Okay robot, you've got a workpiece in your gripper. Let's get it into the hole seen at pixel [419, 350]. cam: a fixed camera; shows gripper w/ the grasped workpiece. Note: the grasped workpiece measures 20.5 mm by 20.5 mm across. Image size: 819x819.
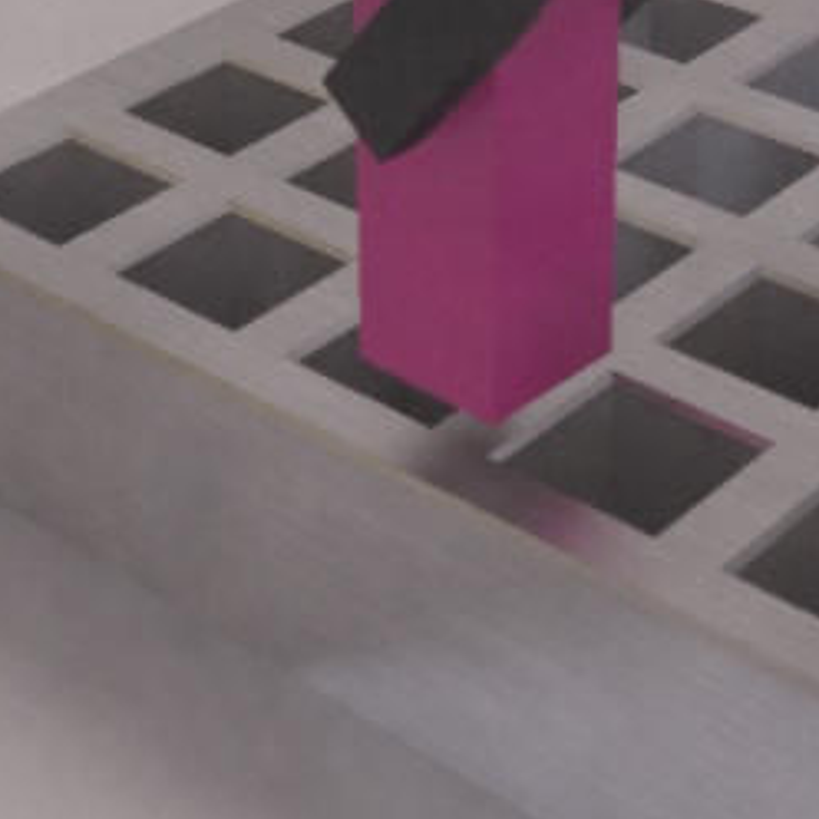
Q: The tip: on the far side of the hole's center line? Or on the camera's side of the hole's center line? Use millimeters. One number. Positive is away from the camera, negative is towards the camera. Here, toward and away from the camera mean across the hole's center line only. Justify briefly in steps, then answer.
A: Tip at (486,358), hole at (419,350)
Gap along the axis ≈ 8.0 mm
Pushed straight in, it lands at (486,417)
Its miss has a component of 66.3 px towards the camera
Scale that way ≈ 4.71 px/mm
Offset = 66.3 / 4.71 = 14.1 mm
Answer: -14.1
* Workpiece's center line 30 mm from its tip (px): (486,127)
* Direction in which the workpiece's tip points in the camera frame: [0.02, 0.93, 0.38]
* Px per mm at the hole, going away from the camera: 4.5
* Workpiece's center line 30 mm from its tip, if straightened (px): (486,127)
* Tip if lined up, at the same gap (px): (419,293)
